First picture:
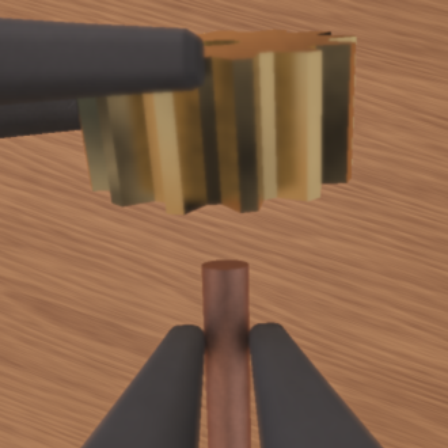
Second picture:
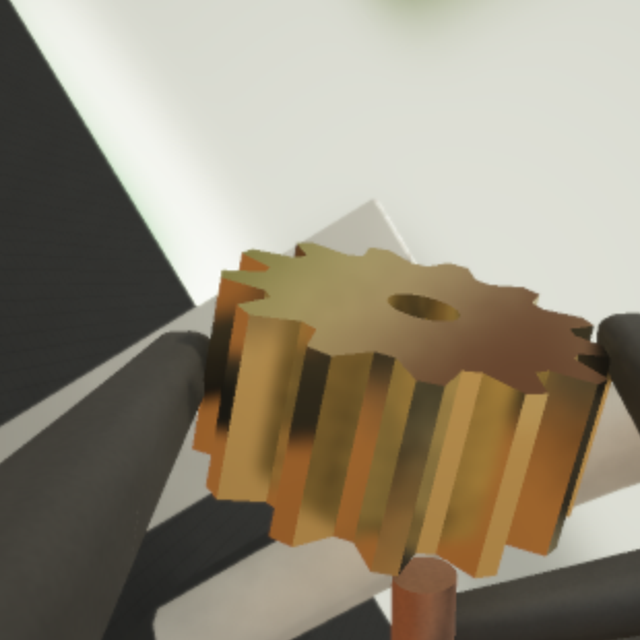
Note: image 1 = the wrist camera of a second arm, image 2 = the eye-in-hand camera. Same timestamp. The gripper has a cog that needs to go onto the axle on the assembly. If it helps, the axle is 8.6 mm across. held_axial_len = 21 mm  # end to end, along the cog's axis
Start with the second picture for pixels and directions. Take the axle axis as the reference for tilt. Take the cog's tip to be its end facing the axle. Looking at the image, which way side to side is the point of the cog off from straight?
Left
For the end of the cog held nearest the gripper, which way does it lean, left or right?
right
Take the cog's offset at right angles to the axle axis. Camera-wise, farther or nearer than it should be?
Nearer
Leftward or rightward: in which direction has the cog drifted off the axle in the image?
Leftward
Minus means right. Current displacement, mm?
5 mm
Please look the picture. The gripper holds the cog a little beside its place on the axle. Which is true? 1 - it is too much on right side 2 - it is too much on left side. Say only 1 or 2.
2
